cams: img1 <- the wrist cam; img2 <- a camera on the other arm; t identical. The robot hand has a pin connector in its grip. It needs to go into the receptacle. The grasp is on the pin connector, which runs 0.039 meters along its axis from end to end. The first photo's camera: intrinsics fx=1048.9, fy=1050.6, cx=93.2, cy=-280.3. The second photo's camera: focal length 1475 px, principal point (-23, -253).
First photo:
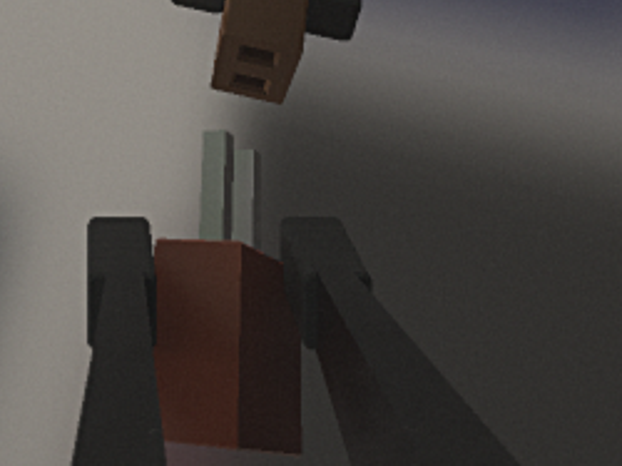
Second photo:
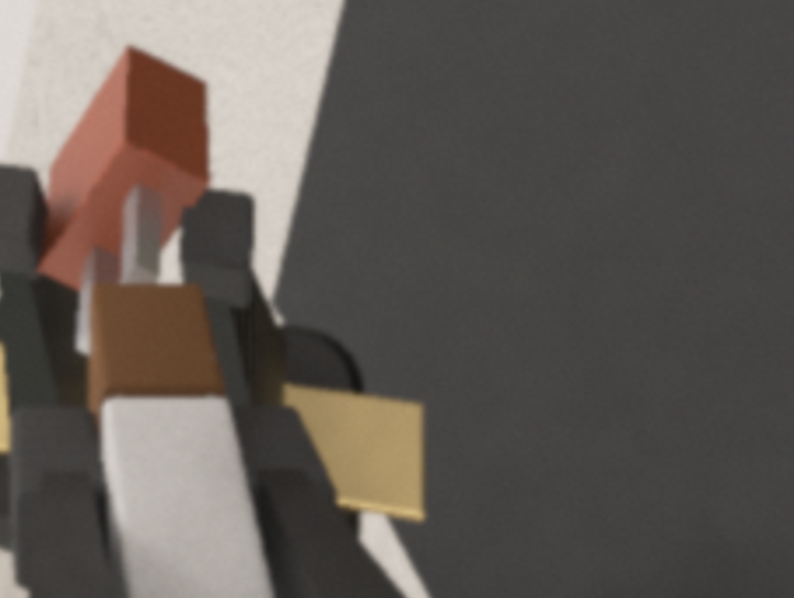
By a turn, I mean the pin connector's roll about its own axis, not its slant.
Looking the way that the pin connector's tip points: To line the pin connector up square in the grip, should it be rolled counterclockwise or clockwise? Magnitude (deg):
Clockwise, 28°
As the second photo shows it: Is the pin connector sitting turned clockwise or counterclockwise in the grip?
Clockwise
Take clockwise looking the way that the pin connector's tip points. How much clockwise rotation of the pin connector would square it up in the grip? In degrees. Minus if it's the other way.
28
